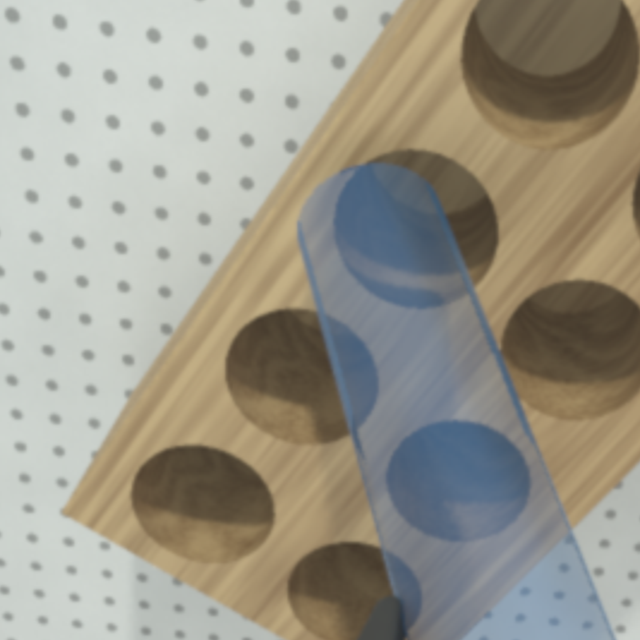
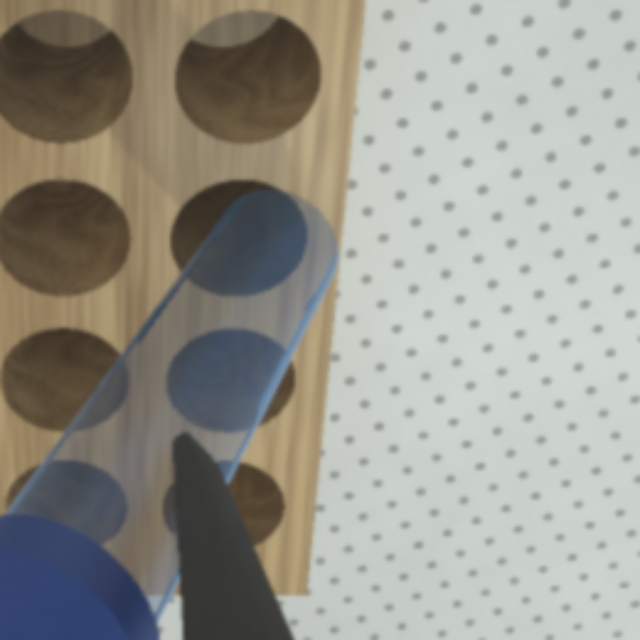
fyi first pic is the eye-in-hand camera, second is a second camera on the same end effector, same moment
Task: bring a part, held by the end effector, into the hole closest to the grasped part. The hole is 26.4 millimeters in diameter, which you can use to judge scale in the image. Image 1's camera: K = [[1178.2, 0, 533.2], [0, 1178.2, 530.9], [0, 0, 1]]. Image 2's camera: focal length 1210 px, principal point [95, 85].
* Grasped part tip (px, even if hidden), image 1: [369, 224]
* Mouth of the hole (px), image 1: [416, 232]
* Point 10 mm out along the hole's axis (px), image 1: [411, 255]
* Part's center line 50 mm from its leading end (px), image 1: [447, 454]
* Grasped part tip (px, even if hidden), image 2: [279, 242]
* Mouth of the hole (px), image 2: [238, 239]
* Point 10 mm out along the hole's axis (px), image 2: [244, 268]
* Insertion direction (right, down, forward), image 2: [0.01, -0.42, 0.91]
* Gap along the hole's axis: 4.3 mm
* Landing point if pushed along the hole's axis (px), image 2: [276, 230]
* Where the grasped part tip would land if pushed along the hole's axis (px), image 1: [372, 214]
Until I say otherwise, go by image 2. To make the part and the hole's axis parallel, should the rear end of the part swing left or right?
Right
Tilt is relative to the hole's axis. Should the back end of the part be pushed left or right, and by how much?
Right, 22°
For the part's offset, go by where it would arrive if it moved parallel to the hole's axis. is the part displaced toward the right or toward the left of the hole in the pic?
toward the right
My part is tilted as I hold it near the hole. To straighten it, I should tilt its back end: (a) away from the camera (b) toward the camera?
a
